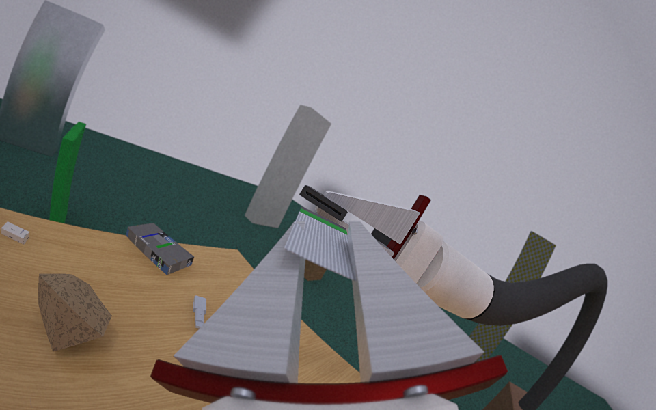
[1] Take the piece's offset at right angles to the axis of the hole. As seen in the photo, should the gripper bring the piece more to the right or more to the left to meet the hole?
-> It should bring it more to the left.
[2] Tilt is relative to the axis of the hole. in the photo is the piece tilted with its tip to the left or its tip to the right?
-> left
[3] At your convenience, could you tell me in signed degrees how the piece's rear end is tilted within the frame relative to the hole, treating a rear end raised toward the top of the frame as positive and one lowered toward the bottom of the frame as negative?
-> -10°
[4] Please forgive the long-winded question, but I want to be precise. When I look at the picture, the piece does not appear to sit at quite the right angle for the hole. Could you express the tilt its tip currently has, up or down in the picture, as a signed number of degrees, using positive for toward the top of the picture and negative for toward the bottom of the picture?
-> +10°
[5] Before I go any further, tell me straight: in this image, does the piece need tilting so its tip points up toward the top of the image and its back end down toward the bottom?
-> No
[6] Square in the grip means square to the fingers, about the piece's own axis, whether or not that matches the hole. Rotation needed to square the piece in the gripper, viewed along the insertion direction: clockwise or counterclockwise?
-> Counterclockwise
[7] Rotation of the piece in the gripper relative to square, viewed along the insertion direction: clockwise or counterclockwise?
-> Clockwise
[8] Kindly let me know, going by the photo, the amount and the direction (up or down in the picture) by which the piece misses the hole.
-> Down, 6.0 mm
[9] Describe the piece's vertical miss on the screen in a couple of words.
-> Too far down
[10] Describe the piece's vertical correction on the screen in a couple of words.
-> Move it up
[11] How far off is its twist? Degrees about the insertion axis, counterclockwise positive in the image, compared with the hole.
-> +5
